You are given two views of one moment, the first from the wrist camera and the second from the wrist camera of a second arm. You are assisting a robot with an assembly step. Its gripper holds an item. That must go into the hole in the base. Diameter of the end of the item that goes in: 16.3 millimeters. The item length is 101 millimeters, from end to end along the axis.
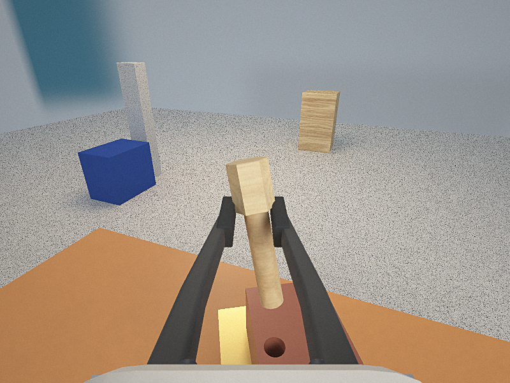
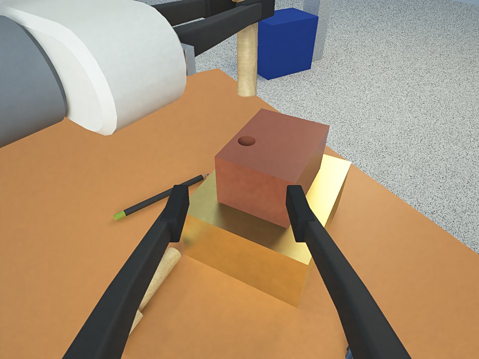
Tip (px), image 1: [272, 302]
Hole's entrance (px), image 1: [274, 346]
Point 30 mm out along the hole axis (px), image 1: [276, 319]
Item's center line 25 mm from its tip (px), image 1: [266, 270]
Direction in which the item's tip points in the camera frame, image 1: [0.17, 0.96, 0.22]
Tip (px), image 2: [246, 95]
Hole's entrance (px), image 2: [246, 140]
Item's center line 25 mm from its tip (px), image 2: [247, 64]
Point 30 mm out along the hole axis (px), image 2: [247, 111]
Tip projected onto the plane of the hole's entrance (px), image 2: [246, 138]
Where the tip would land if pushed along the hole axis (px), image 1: [270, 343]
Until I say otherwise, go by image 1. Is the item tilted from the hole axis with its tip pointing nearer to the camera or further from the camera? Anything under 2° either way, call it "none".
Nearer
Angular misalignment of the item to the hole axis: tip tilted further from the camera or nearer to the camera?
Nearer
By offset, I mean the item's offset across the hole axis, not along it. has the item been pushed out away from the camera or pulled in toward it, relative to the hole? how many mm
pushed out away from the camera, 3 mm
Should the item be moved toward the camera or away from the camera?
toward the camera
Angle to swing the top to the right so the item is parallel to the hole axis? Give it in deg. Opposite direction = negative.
11
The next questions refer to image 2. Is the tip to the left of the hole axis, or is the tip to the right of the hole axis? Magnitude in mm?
1 mm left
